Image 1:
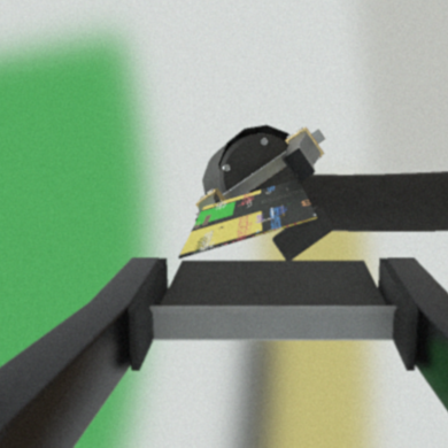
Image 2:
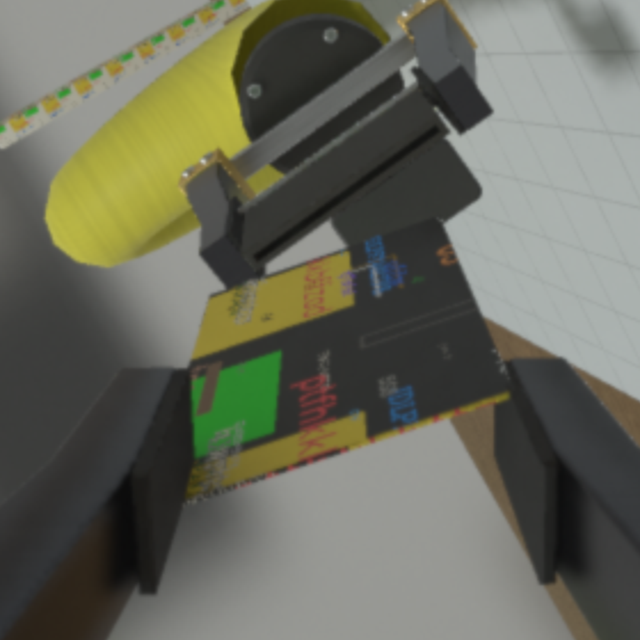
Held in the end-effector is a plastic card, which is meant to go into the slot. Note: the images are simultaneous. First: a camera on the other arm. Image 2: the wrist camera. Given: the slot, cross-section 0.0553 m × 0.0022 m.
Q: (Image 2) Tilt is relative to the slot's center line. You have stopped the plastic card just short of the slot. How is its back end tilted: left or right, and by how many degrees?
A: Left, 2°

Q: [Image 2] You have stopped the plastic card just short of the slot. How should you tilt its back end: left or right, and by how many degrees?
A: Right, 2°

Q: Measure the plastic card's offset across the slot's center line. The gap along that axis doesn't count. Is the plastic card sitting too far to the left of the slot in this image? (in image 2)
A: Yes

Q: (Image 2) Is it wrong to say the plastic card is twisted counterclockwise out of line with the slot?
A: Yes

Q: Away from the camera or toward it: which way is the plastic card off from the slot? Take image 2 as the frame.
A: away

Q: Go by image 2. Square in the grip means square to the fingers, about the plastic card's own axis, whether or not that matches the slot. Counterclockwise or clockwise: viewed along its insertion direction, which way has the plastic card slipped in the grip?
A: It has slipped counterclockwise in the grip.

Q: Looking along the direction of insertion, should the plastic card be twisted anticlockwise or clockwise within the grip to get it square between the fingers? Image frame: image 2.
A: clockwise

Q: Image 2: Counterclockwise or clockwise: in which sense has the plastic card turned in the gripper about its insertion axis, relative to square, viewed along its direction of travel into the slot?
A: Counterclockwise
